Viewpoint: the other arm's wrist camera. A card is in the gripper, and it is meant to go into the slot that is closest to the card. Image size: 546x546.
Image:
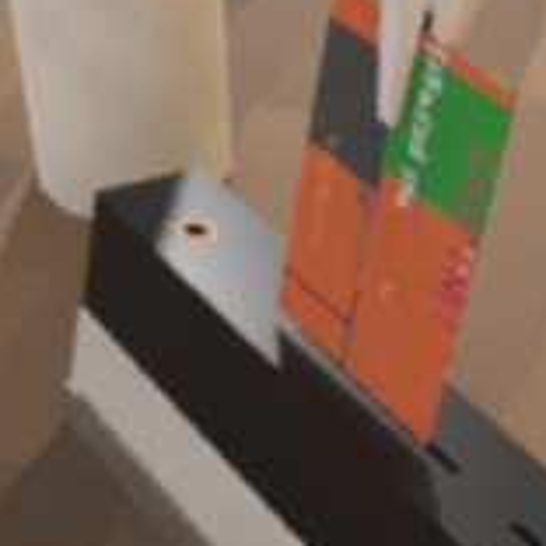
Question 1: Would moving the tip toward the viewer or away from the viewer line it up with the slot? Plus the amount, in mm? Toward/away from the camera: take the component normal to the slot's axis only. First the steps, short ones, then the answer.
Tip at x=348, y=372, slot at x=374, y=396
Gap along the axis ≈ 2.7 mm
Pushed straight in, it lands at x=346, y=382
Its miss has a component of 7.2 px away from the viewer
Scale that way ≈ 2.76 px/mm
Offset = 7.2 / 2.76 = 2.6 mm
Answer: Toward, 2.6 mm
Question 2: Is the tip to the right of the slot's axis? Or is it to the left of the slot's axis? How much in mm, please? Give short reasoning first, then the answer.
Tip at x=348, y=372, slot at x=374, y=396
Gap along the axis ≈ 2.7 mm
Pushed straight in, it lands at x=346, y=382
Its miss has a component of 30.8 px to the left
Scale that way ≈ 4.43 px/mm
Offset = 30.8 / 4.43 = 7.0 mm
Answer: Left, 7.0 mm
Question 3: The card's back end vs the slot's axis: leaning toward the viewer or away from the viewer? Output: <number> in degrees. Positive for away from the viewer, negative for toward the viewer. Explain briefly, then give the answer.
If it were straight, the card would be seen about 53° from end-on
It's seen about 52° from end-on
Its back end leans 53 - 52 = 1° toward the viewer, so its tip points away from the viewer
Answer: -1
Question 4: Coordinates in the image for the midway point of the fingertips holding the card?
x=397, y=121
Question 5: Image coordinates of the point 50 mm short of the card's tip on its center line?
x=389, y=185
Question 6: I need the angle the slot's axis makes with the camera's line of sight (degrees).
52 degrees
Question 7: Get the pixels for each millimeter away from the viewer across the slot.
2.8
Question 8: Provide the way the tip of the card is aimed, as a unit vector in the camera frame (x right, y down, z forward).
[-0.19, 0.86, 0.46]
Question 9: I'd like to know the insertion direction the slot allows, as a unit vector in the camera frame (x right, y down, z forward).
[-0.20, 0.87, 0.45]
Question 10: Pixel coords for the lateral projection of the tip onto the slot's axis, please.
x=376, y=386
